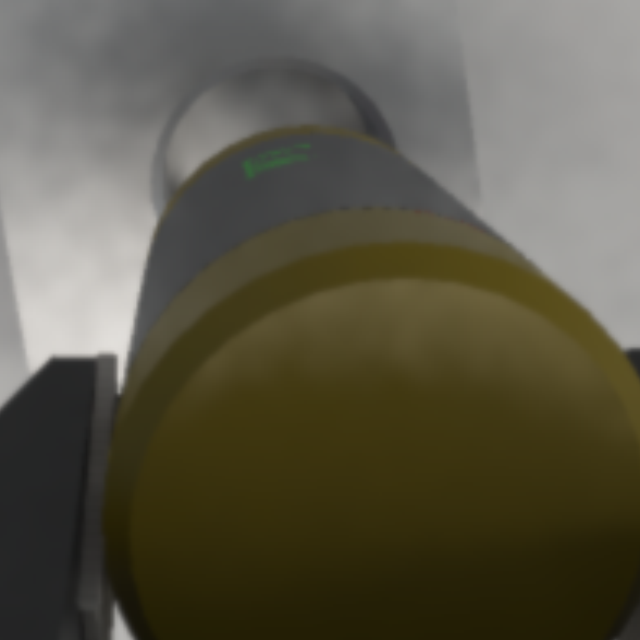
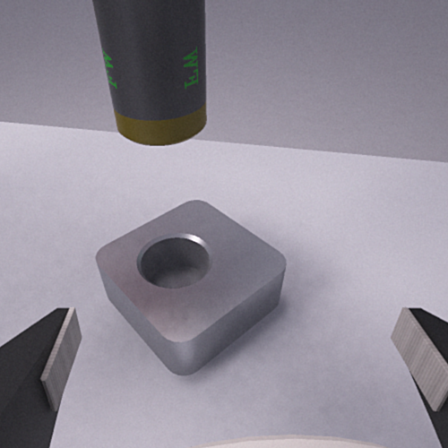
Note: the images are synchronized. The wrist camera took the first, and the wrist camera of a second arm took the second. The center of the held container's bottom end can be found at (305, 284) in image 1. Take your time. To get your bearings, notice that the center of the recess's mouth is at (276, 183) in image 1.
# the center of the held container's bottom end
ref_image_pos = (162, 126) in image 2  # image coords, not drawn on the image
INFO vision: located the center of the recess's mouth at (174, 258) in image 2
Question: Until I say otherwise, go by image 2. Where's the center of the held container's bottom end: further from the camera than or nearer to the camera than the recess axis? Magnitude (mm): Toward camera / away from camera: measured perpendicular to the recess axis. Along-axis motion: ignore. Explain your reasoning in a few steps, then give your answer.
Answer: Leading end at (162, 126), recess at (174, 258)
Gap along the axis ≈ 81.6 mm
Pushed straight in, it lands at (175, 257)
Its miss has a component of 1.2 px further from the camera
Scale that way ≈ 1.22 px/mm
Offset = 1.2 / 1.22 = 1.0 mm
Answer: 1.0 mm further

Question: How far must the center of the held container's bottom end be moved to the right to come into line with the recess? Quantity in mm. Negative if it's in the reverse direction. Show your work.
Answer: Leading end at (162, 126), recess at (174, 258)
Gap along the axis ≈ 81.6 mm
Pushed straight in, it lands at (175, 257)
Its miss has a component of 1.1 px to the right
Scale that way ≈ 1.71 px/mm
Offset = 1.1 / 1.71 = 0.6 mm
Answer: -0.6

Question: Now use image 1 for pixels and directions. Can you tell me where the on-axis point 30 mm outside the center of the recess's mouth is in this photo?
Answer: (287, 210)

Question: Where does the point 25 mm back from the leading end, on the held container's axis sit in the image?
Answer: (324, 336)

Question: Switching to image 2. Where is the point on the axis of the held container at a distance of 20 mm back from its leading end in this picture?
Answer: (157, 78)

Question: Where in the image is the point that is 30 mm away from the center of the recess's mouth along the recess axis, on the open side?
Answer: (170, 219)

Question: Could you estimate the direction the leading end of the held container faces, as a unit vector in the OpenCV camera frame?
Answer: [0.04, 0.72, 0.69]

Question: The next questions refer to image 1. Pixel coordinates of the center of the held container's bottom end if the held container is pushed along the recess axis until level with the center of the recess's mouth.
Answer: (271, 186)

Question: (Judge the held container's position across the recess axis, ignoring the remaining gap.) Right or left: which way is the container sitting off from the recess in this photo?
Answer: left

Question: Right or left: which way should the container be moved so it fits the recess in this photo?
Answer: right
